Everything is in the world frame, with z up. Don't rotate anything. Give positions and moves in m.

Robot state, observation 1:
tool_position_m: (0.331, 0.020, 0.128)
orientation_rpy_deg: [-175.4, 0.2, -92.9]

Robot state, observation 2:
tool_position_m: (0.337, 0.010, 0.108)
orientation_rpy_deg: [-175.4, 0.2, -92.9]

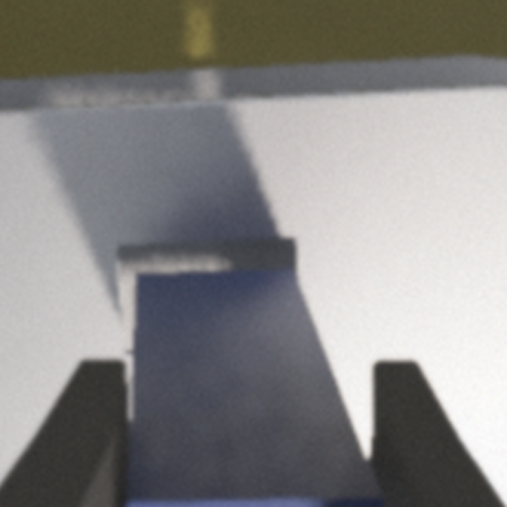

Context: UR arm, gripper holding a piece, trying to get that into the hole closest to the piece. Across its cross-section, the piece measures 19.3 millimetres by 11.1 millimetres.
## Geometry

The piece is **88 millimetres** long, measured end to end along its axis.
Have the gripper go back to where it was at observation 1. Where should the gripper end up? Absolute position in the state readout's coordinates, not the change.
(0.331, 0.020, 0.128)

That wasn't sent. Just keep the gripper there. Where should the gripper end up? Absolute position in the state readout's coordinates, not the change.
(0.337, 0.010, 0.108)
